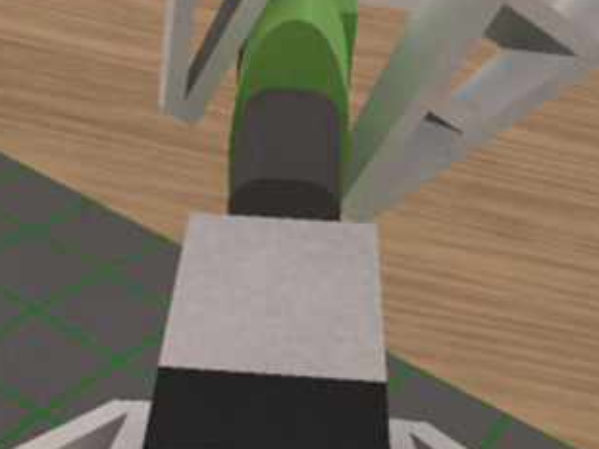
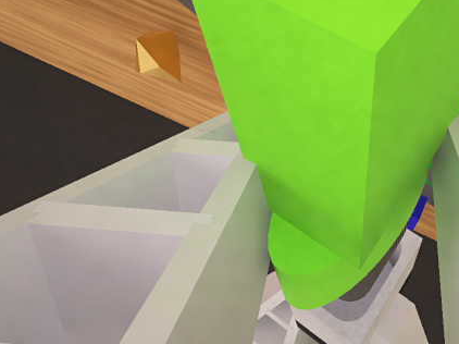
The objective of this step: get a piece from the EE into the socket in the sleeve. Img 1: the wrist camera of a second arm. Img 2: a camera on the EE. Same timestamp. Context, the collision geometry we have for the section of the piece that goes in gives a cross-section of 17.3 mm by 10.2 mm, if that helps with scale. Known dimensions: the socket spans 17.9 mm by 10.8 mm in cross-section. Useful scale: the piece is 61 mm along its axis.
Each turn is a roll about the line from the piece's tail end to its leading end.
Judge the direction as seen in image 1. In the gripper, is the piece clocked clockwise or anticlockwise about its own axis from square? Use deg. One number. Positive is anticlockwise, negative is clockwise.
30
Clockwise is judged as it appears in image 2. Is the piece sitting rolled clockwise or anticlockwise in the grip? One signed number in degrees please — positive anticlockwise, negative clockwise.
-30
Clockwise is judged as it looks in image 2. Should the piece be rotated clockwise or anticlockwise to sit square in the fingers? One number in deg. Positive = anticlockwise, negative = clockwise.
30
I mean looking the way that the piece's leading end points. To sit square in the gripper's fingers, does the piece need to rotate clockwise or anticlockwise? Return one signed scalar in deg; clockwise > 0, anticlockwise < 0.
-30
